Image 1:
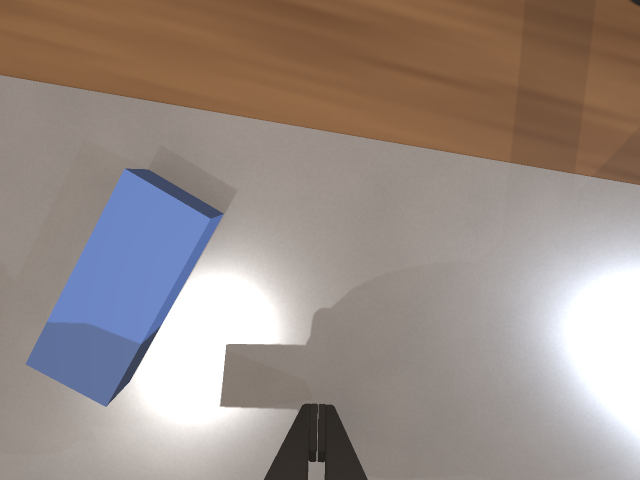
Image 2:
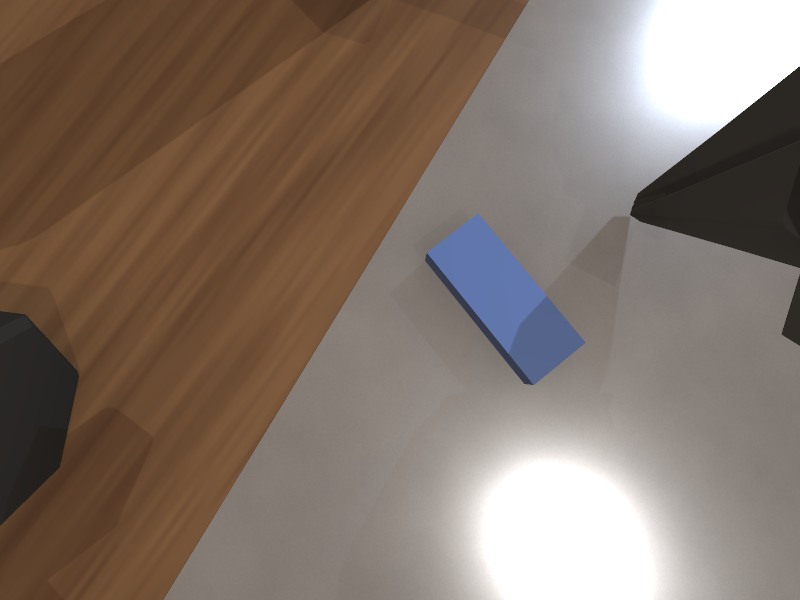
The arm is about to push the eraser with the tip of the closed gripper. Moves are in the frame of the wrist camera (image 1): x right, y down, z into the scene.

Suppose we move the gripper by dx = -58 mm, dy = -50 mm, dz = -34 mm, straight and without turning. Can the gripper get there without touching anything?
Yes.

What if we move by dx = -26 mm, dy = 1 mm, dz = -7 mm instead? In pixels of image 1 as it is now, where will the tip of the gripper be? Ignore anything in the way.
(221, 423)

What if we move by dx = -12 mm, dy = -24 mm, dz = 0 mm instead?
(276, 325)
